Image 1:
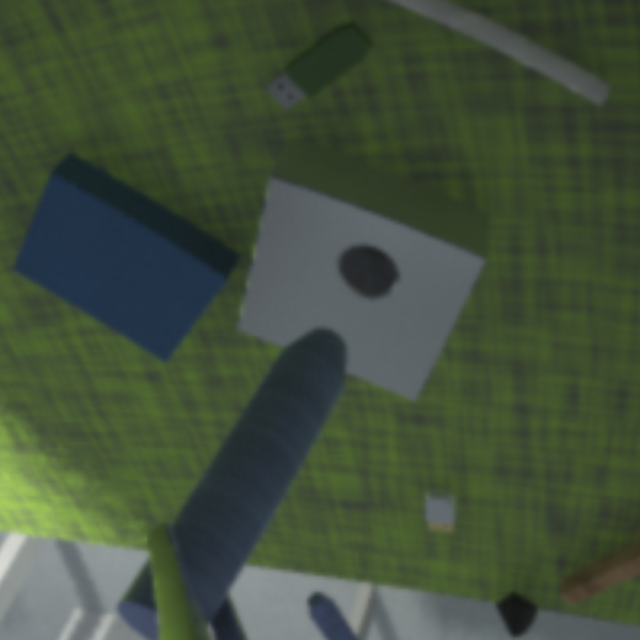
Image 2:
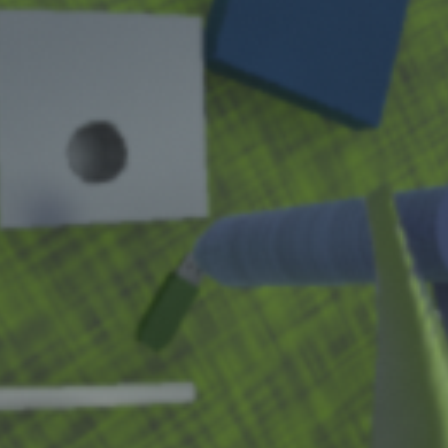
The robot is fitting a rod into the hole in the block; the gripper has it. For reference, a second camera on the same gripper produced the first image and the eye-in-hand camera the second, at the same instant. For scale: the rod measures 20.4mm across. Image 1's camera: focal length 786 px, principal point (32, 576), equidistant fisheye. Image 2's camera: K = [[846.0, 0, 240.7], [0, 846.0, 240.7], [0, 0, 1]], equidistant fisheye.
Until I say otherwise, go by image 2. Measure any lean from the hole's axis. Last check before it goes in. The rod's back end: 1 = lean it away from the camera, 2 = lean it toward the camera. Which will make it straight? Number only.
2
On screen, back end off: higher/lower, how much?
Higher, 6°
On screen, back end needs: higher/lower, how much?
Lower, 6°
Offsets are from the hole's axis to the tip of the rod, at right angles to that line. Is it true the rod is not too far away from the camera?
No
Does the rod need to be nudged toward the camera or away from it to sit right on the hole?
Toward it
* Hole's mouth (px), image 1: (367, 272)
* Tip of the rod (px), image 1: (327, 344)
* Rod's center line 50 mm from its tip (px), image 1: (253, 470)
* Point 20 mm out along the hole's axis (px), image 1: (358, 301)
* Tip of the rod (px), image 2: (210, 253)
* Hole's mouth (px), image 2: (99, 153)
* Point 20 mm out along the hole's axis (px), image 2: (116, 150)
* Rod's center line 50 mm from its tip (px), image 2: (317, 244)
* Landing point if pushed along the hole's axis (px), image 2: (116, 239)
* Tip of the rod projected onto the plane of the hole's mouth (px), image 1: (377, 198)
